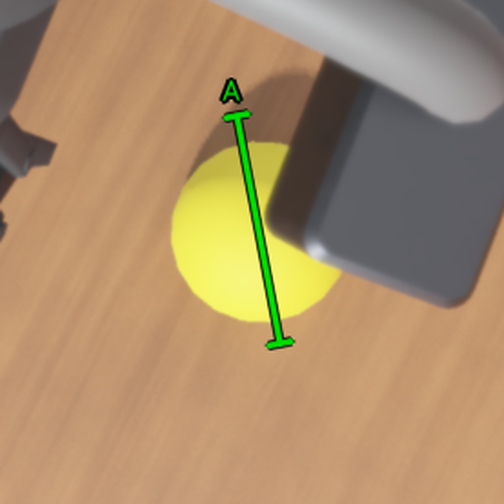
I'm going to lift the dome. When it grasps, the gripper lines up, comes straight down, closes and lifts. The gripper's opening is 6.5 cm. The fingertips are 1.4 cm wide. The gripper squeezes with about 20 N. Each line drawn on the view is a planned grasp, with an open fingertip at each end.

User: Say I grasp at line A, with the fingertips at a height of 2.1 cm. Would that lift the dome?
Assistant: No.
